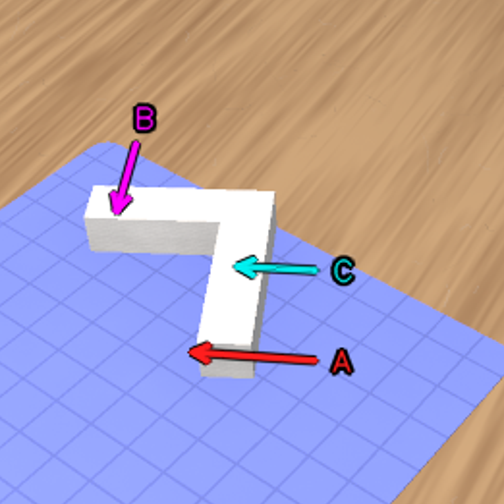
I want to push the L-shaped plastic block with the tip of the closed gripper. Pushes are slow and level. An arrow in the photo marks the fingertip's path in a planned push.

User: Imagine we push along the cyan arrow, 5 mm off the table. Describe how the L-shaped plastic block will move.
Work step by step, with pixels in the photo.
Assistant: The push goes from (315, 270) to (238, 266).
In the photo, it goes mostly left.
The center of mass is at (206, 255). Projected to the push's height, it's at (207, 263).
The push's line passes through the center of mass.
Pushing left, through the center of mass, slides it with almost no turn.
Answer: It slides along with almost no turn.
